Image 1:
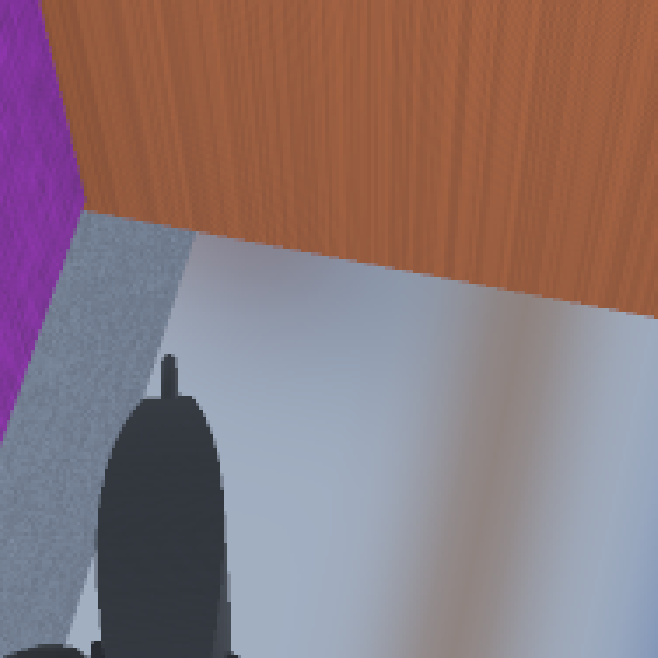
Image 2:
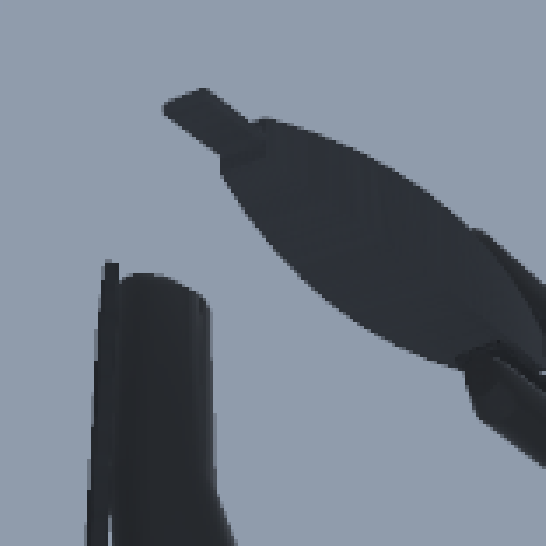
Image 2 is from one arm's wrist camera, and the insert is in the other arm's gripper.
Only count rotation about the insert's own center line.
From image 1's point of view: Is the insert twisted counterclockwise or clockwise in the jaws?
counterclockwise
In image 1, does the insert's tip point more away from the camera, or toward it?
away
